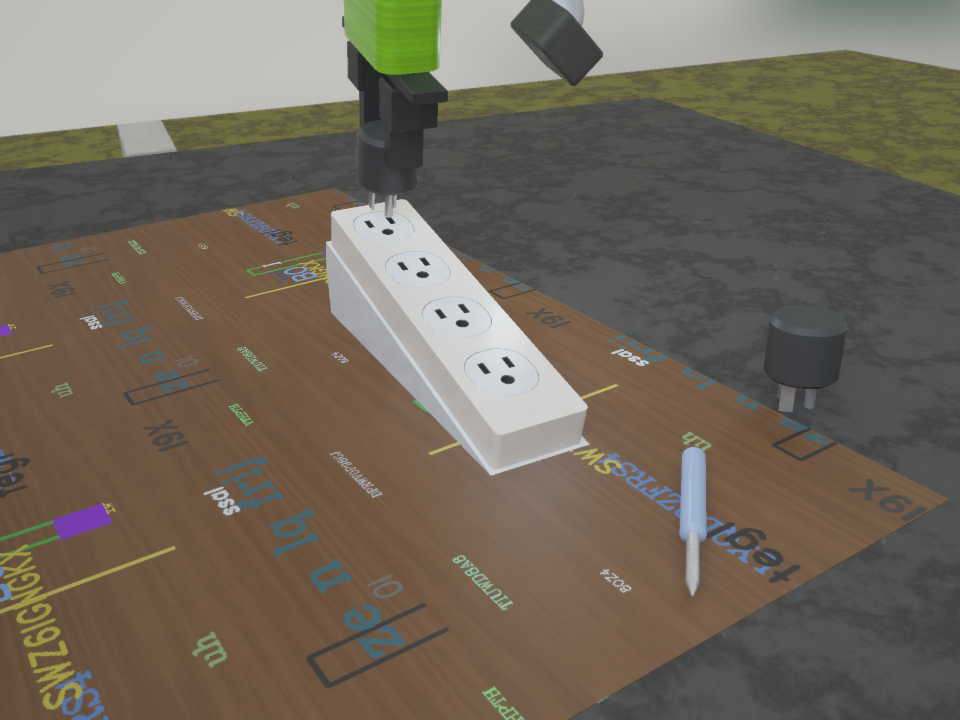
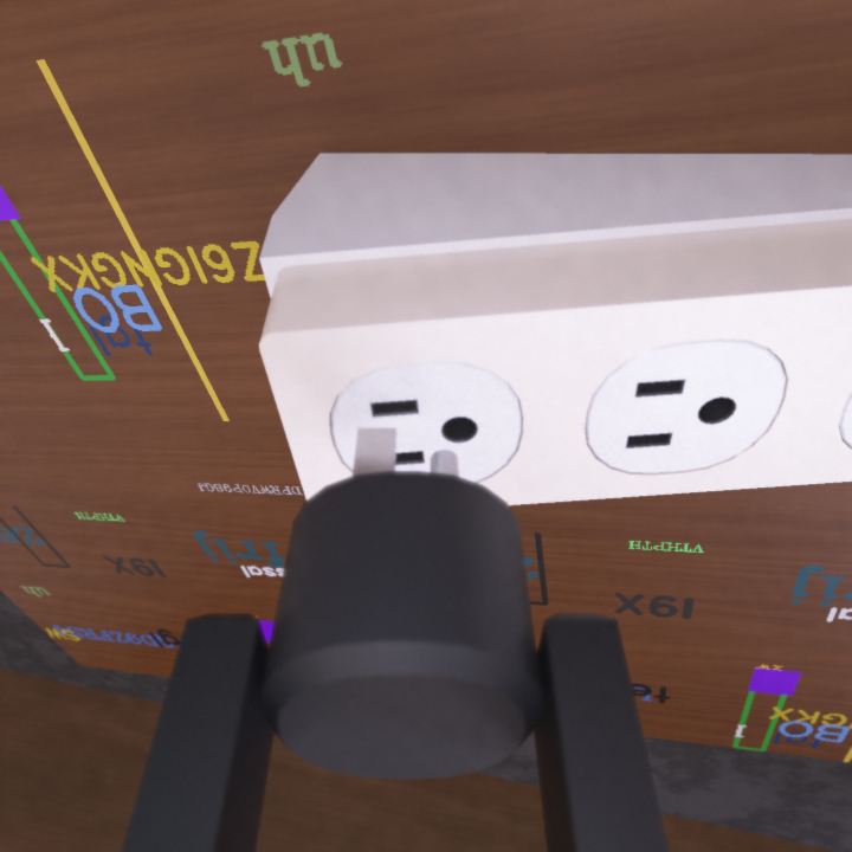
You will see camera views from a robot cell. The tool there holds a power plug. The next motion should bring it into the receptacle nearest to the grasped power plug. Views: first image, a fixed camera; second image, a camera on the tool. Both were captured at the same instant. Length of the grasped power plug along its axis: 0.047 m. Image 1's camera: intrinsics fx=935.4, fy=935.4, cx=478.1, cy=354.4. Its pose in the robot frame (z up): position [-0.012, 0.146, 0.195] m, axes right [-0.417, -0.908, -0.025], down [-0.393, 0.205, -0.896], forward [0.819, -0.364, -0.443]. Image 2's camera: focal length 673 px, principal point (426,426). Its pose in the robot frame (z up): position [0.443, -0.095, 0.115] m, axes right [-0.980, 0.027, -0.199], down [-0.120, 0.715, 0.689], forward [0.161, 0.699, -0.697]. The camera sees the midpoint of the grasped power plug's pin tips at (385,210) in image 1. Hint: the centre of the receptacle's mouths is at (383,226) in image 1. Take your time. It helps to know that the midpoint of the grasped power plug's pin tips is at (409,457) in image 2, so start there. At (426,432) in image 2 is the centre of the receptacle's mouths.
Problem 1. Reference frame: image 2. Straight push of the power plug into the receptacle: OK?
No. Swing the power plug's back end 2.2° away from the viewer, pivoting on its tip. Roll it 4.5° anticlockwise, as seen from its back end. Move the power plug 0.0032 m to the right and 0.0018 m away from the viewer. Then guide it straight in.
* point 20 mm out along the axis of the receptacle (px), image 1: (384,194)
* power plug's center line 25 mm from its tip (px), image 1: (387,169)
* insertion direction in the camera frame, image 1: [-0.08, 0.79, 0.61]
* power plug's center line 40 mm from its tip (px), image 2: (403,680)
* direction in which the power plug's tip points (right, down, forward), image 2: [0.00, -0.66, 0.75]
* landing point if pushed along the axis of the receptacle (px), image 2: (409,425)
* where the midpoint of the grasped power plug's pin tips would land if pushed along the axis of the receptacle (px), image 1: (384,223)
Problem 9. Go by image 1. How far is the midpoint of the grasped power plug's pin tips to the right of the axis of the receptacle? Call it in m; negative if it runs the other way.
0.0006
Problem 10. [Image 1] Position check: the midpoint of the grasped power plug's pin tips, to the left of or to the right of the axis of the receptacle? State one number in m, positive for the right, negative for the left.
0.0006
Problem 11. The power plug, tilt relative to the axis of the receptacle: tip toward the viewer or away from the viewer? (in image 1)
toward
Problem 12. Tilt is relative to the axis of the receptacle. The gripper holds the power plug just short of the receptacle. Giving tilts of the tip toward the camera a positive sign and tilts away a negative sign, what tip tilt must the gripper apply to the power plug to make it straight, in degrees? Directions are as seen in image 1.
-2.1°
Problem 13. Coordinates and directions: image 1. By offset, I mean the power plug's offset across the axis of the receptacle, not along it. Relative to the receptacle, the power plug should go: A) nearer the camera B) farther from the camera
A
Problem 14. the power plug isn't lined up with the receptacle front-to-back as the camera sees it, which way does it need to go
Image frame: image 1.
forward, toward the camera
